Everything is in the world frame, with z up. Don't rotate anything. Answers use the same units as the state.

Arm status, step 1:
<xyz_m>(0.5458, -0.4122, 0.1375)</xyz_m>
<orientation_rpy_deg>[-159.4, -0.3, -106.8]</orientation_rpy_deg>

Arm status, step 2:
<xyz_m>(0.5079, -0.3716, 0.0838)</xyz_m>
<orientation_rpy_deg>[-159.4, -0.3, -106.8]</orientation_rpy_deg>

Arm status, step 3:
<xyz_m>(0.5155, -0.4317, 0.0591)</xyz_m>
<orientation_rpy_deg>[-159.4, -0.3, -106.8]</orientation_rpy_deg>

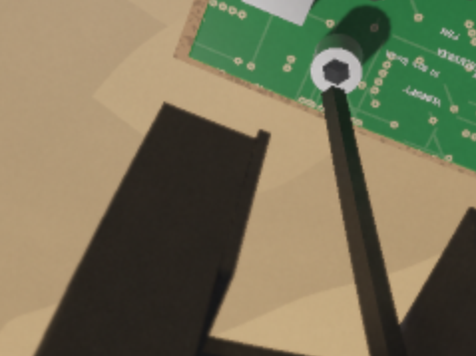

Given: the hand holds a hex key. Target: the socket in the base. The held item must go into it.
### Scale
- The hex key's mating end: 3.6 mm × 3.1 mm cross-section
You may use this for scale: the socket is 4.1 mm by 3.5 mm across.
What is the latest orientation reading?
[-159.4, -0.3, -106.8]
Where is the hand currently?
(0.5155, -0.4317, 0.0591)
